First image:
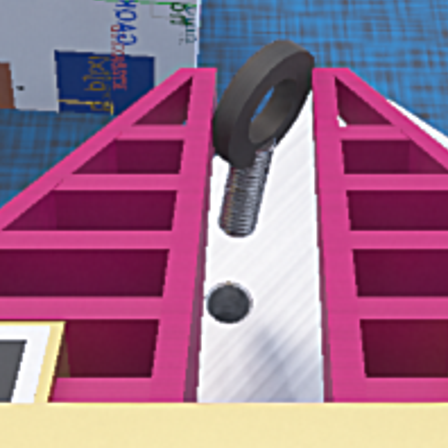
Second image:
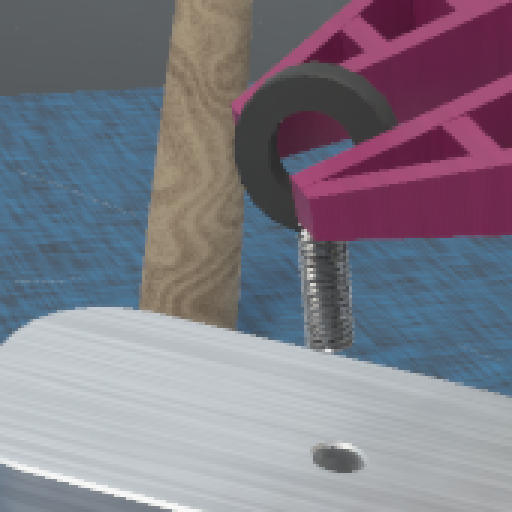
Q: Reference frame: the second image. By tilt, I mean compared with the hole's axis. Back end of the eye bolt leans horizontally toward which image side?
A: Left
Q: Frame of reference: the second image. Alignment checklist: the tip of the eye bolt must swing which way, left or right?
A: left
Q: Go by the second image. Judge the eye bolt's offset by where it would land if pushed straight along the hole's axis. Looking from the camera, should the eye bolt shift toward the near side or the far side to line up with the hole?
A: Far side
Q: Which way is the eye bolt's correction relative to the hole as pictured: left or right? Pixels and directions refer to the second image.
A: Right
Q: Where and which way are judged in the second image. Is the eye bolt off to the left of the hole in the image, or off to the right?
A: It's off to the left.
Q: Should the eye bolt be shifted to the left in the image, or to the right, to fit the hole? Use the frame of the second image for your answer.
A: It should be shifted to the right.
